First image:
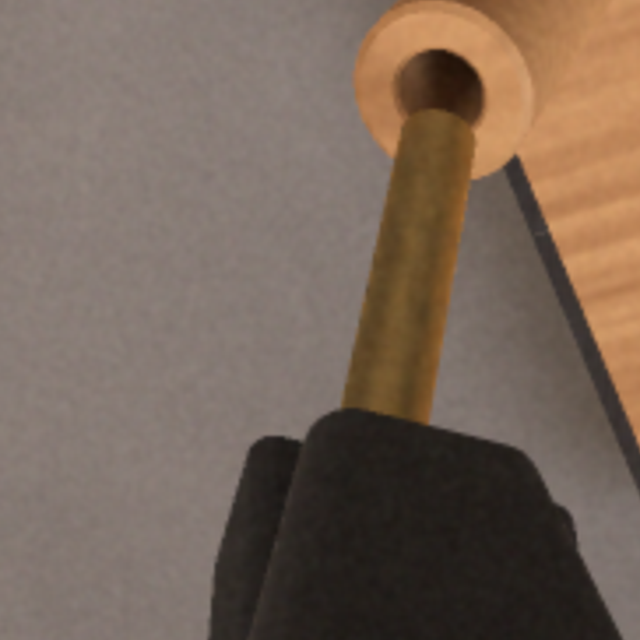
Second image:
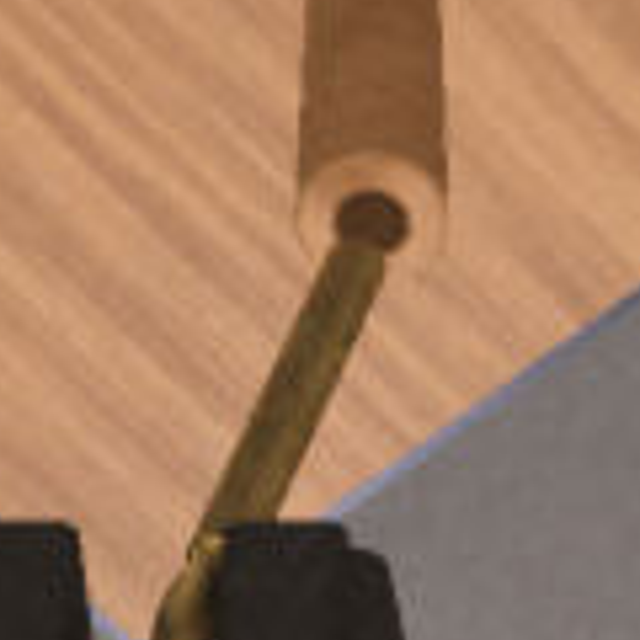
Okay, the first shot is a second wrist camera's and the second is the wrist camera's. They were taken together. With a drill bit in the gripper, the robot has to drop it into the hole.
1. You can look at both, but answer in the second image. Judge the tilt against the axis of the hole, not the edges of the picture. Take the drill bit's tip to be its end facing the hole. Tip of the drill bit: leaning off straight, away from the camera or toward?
Toward

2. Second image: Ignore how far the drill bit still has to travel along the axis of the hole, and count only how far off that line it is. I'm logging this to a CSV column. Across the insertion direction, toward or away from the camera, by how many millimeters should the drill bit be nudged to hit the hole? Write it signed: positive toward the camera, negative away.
0.8

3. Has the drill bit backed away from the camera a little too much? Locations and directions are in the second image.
Yes

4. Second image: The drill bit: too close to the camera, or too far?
Too far

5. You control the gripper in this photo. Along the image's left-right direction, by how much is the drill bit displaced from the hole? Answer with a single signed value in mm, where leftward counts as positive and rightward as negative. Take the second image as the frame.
+0.6 mm

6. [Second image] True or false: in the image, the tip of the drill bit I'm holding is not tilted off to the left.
True

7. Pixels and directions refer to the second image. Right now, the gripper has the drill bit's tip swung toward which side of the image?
Right
